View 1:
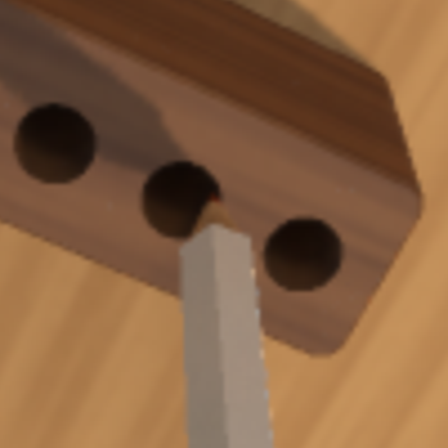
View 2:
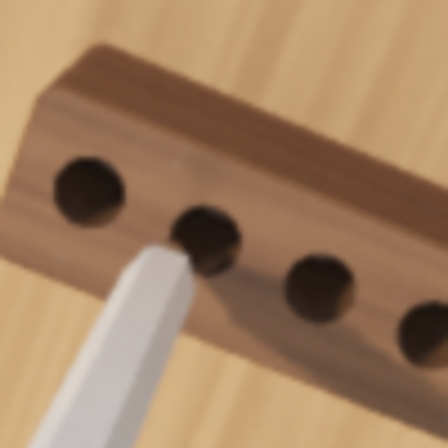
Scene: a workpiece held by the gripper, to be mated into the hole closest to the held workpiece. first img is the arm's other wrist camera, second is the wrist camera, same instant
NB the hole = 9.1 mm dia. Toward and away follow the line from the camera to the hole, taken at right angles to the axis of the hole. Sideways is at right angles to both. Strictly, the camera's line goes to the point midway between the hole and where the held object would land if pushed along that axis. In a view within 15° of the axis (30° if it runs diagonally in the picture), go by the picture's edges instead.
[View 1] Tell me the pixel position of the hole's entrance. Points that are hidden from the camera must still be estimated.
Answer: (181, 200)

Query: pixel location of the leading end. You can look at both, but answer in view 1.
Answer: (212, 198)

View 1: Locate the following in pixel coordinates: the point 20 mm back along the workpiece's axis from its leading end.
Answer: (218, 276)

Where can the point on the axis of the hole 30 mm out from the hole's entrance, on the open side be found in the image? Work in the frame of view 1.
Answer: (186, 323)

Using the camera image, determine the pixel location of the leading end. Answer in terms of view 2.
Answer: (177, 245)

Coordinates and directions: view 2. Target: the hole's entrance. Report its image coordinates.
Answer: (205, 241)

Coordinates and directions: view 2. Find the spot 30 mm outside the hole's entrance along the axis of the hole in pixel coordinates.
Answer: (177, 307)

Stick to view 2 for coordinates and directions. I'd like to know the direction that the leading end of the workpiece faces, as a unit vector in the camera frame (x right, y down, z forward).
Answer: [0.06, -0.39, 0.92]

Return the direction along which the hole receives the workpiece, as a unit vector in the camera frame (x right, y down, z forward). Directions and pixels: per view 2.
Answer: [0.06, -0.39, 0.92]

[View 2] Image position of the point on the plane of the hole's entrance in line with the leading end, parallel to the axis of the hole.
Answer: (177, 244)

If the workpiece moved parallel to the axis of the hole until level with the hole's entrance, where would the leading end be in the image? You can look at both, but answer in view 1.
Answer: (212, 197)

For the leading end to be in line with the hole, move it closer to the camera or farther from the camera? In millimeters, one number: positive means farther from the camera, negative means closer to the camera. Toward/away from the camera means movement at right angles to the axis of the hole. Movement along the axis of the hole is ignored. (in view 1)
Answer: 0.1
